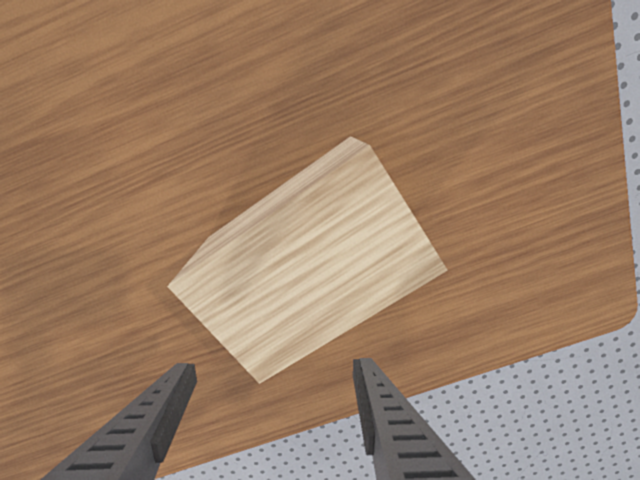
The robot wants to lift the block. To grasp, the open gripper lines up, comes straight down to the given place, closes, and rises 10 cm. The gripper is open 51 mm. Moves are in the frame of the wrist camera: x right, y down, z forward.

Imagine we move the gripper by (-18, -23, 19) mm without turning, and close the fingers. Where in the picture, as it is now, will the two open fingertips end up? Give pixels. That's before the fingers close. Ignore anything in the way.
(165, 293) and (300, 290)

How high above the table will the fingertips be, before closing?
37 mm

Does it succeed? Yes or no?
No

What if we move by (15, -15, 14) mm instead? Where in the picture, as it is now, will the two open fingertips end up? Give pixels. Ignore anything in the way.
(250, 317) and (389, 314)

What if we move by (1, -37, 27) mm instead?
(224, 254) and (350, 251)

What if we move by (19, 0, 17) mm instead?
(262, 354) and (397, 351)

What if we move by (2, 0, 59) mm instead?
(242, 326) and (345, 324)

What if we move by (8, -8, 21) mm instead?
(236, 331) and (368, 328)

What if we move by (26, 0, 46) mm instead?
(289, 334) and (400, 331)

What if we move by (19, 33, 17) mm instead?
(264, 443) and (400, 438)
